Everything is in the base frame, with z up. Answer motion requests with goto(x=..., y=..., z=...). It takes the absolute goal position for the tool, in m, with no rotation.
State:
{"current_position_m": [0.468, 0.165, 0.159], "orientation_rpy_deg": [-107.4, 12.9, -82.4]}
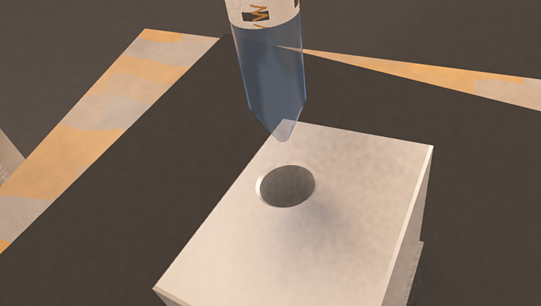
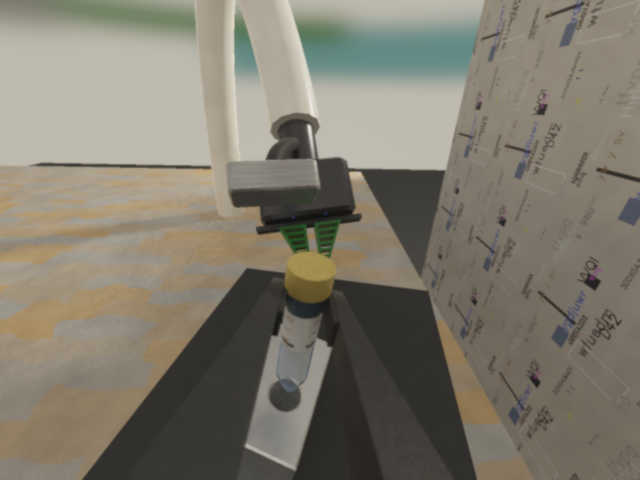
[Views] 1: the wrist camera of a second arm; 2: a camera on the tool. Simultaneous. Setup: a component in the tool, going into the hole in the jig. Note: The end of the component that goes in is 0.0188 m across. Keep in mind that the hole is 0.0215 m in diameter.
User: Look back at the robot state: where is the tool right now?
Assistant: [0.468, 0.165, 0.159]
